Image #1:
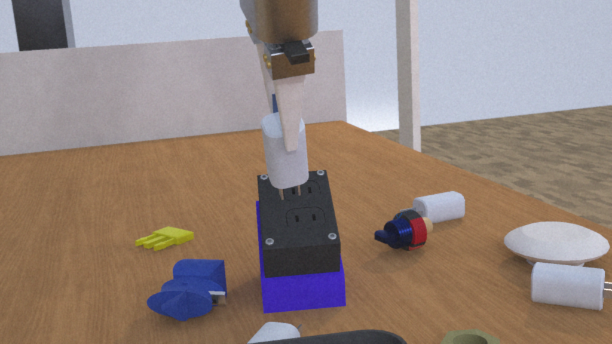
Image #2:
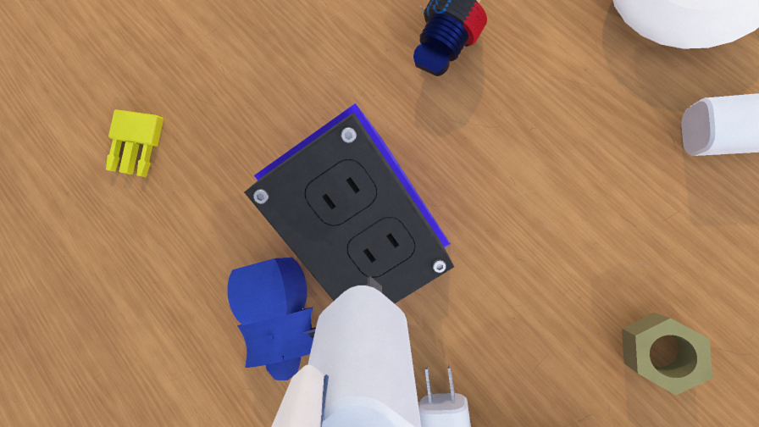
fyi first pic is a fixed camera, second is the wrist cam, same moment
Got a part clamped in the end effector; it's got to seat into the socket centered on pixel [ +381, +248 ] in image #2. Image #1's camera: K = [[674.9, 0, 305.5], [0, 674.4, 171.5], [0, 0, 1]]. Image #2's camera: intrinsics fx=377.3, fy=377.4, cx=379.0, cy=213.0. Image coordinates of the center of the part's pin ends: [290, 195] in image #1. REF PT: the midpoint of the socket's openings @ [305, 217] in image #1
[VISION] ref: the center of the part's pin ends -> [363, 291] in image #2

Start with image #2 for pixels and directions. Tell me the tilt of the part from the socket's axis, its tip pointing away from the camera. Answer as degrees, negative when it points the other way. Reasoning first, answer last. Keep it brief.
If it were straight, the part would be seen about 29° from end-on
It's seen about 32° from end-on
Its rear end leans 32 - 29 = 3° away from the camera, so its tip points towards the camera
=> -3
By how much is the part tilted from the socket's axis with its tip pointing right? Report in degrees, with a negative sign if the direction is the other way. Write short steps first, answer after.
Tip at [363, 291]
50 mm back along its center line: [359, 393]
If it were straight, that would be at [363, 386]
The difference has a component of 5.0 px left
At about 3.74 px/mm, that's 5.0 / 3.74 = 1.3 mm
Its rear end leans asin(1.3 / 50) = 1° that way, so its tip points right
=> 1
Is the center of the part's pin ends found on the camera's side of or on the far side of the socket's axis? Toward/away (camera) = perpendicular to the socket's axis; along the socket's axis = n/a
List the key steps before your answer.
Image #2: tip at [363, 291], socket at [381, 248]
Image #1: tip at [290, 195], socket at [305, 217]
Let g be the gap along the axis, d the offset away from image #2's camera, and s the offset to the right in image #2
s ≈ -8.5 mm
In image #2 it looks 16.2 mm out along the axis: 0.39 g + 0.92 d + 0.06 s = 16.2
In image #1 it looks 16.6 mm out along the axis: 0.72 g - 0.62 d - 0.31 s = 16.6
Solving: g = 25.7 mm, d = 7.3 mm
=> Far side
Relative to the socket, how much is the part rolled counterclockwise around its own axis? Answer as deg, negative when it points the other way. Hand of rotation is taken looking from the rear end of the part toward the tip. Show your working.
Across its tip, its midline runs from [357, 287] to [369, 296]
Matched to the socket, that would run from [358, 286] to [367, 297]
So it's rolled about 11° counterclockwise
=> 11
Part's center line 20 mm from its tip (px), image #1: [287, 174]
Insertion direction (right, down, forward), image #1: [0.01, 0.76, 0.65]
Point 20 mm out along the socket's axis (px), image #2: [383, 267]
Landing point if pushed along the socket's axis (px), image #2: [363, 263]
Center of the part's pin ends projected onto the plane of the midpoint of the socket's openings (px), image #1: [291, 220]
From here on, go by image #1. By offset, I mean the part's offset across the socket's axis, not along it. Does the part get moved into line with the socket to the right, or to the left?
right
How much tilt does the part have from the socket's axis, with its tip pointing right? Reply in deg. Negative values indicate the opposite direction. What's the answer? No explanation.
3
